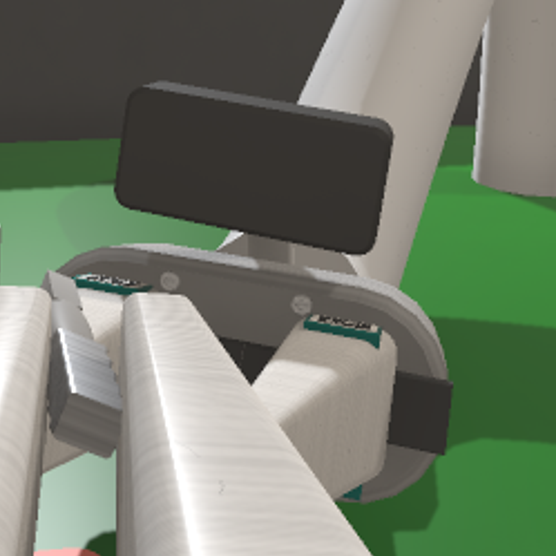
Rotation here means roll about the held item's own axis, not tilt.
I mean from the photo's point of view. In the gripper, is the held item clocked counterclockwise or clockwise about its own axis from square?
Clockwise
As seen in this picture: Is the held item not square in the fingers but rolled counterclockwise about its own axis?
No
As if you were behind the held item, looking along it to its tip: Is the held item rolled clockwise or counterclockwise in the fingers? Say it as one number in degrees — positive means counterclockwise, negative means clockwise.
-20
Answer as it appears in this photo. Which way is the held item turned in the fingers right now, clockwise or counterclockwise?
Clockwise
